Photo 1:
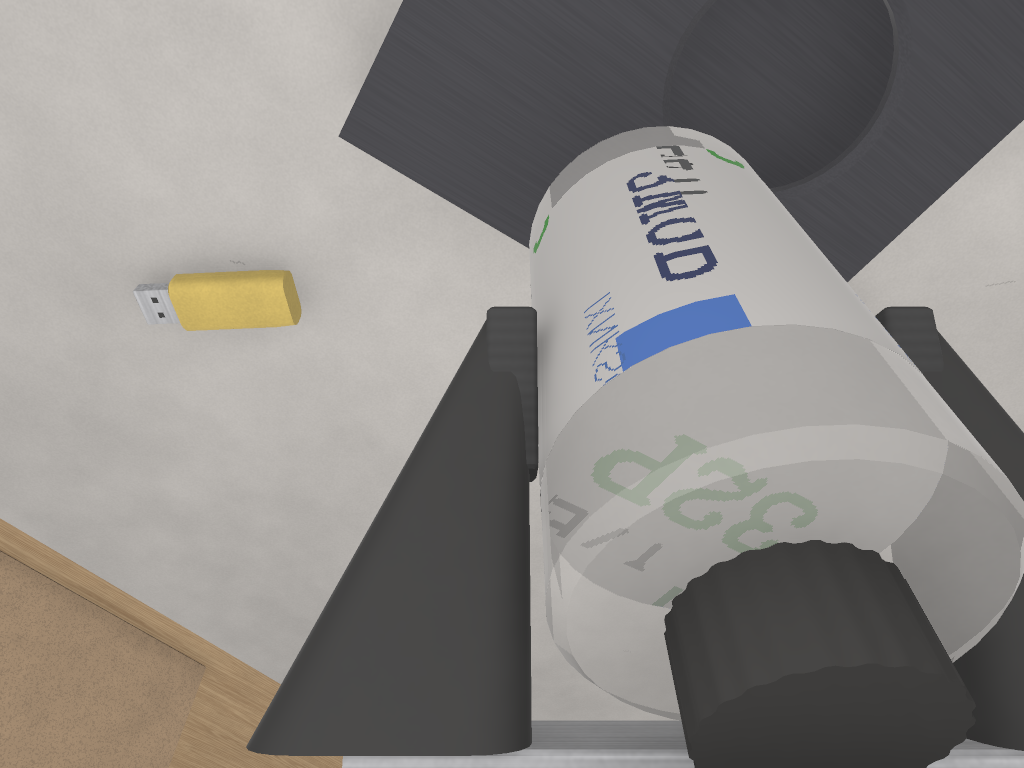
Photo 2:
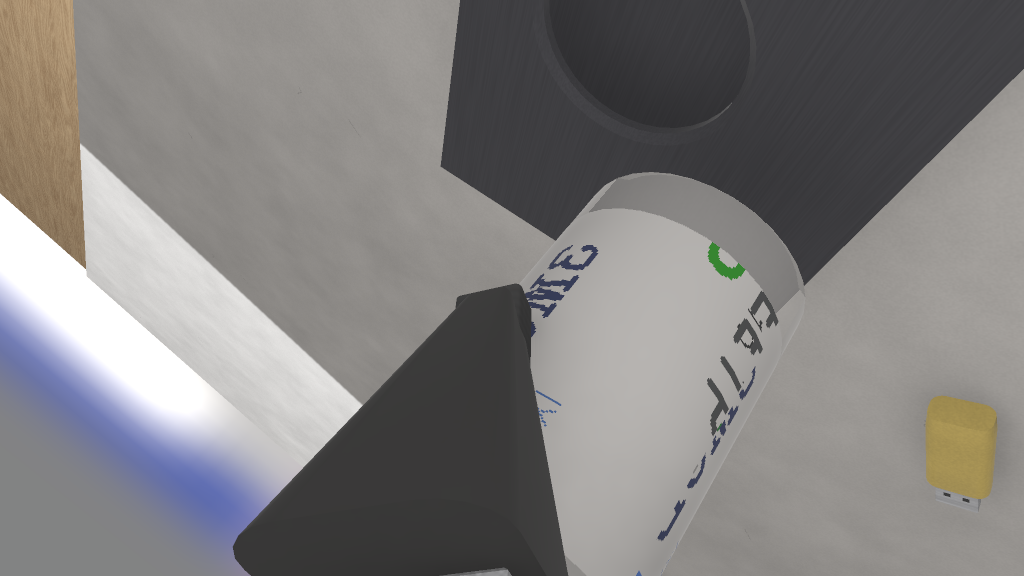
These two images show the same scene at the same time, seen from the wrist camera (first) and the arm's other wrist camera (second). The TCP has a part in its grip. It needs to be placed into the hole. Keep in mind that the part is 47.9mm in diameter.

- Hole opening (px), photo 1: (784, 90)
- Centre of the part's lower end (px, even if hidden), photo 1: (646, 243)
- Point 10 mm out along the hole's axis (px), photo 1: (799, 103)
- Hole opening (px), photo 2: (635, 42)
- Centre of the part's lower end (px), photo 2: (691, 262)
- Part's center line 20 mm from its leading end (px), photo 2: (643, 330)
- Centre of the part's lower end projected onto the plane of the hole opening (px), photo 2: (748, 173)
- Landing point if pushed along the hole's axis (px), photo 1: (626, 185)
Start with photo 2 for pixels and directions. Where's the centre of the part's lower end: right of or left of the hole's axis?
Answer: Right
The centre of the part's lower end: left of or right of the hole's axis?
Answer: Right
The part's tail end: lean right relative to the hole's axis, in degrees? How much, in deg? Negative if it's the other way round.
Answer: -1
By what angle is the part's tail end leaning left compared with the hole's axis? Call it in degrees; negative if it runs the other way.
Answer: 1
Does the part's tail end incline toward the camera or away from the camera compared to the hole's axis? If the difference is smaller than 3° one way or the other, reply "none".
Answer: none
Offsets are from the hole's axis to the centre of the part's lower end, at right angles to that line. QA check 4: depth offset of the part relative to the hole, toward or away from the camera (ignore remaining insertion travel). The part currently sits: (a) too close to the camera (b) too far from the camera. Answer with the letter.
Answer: b
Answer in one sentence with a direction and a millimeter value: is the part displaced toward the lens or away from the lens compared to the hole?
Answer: It is displaced 10.6 mm away from the lens.
